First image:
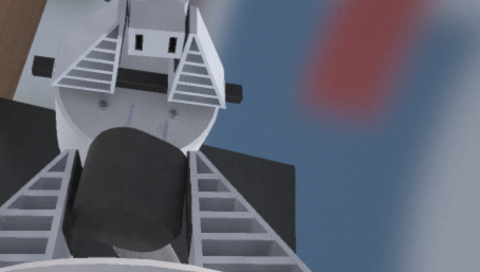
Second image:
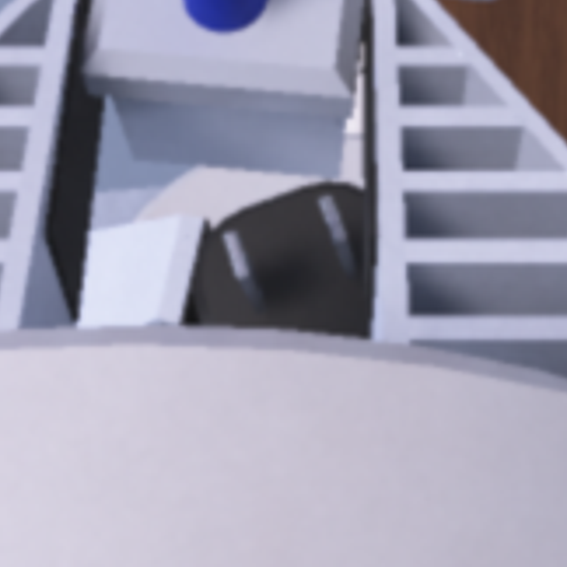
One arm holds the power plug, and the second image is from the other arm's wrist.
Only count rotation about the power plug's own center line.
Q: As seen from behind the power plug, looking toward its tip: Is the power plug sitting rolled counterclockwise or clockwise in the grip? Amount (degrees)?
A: 29.8° clockwise
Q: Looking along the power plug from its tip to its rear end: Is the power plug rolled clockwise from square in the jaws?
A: no
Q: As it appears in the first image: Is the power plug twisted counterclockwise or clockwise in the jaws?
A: clockwise
